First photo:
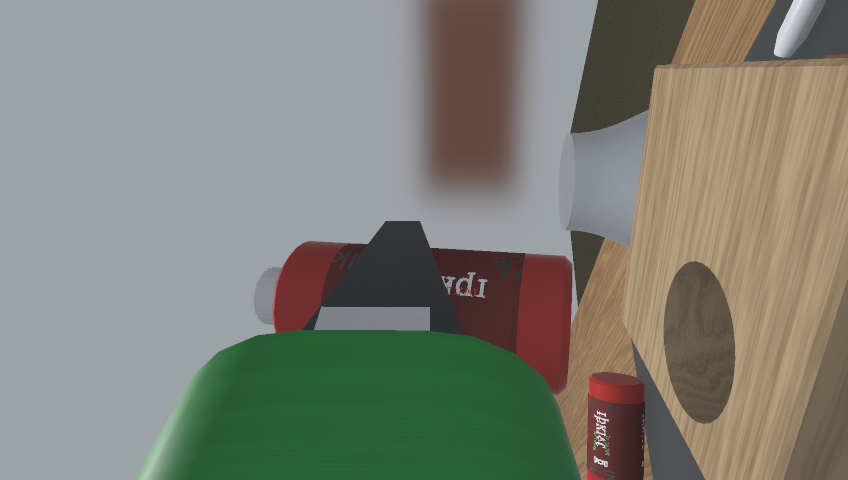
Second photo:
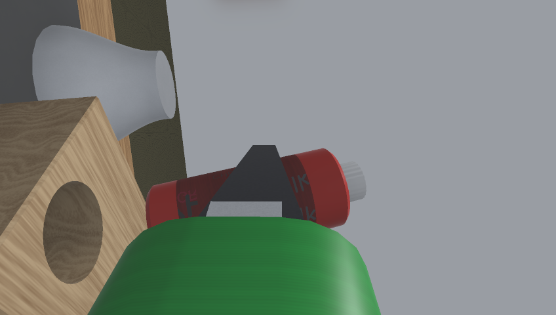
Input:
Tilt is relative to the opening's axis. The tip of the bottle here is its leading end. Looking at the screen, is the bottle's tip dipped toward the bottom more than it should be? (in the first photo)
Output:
Yes

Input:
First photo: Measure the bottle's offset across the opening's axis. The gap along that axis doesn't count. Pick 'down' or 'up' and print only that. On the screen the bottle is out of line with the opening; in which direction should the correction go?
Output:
down

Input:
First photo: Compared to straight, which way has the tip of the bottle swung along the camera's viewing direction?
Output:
Toward the camera

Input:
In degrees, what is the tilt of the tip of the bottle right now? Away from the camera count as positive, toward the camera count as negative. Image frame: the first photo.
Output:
-8°

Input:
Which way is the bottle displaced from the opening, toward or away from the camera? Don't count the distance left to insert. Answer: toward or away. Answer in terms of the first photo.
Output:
toward

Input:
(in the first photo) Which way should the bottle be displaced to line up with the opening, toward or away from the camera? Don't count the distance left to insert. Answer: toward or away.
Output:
away
